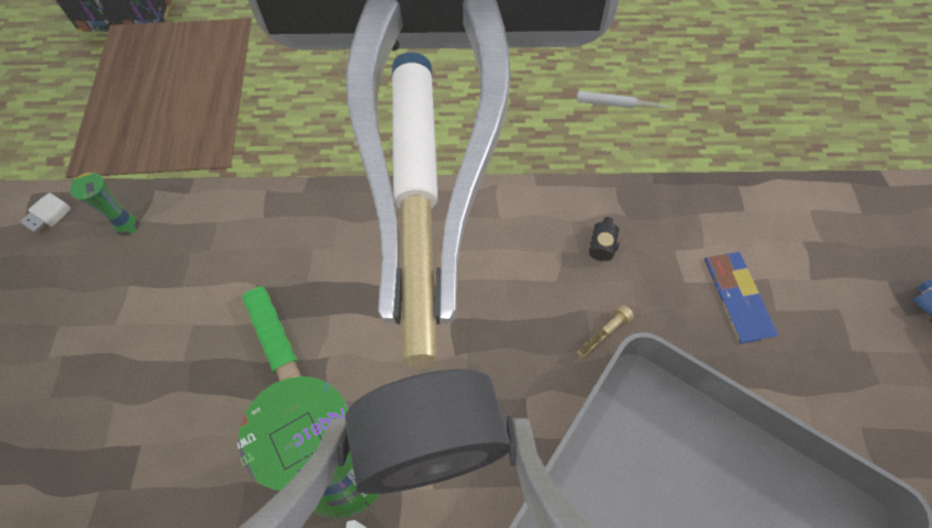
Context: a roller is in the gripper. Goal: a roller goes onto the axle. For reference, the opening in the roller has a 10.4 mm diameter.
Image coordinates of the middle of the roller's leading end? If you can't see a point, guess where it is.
(419, 398)

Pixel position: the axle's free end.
(420, 363)

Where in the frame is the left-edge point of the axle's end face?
(406, 364)

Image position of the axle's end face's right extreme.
(433, 363)

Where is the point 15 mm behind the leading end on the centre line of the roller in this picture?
(433, 460)

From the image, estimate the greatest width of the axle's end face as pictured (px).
27 px

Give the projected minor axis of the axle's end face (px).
9 px

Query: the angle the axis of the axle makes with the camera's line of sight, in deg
71°

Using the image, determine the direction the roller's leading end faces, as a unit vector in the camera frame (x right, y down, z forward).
[-0.26, -0.84, 0.47]

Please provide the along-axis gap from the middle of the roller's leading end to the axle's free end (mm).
10.3 mm

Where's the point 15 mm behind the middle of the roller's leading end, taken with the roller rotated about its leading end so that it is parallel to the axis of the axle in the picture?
(421, 462)

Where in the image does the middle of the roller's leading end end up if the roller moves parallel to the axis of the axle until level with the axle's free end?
(418, 358)

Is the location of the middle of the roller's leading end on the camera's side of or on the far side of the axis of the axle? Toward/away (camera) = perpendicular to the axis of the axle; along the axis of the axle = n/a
camera's side

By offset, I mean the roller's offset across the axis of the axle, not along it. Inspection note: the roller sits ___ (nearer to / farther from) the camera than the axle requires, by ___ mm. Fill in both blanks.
Nearer to, 4.5 mm

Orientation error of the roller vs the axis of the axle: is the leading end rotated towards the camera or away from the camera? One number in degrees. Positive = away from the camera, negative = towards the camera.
2

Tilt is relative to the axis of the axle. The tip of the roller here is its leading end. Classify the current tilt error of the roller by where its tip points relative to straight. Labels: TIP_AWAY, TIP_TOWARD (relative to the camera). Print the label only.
TIP_AWAY

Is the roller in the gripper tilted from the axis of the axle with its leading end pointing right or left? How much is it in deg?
left, 11°

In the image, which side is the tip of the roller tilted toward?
Left
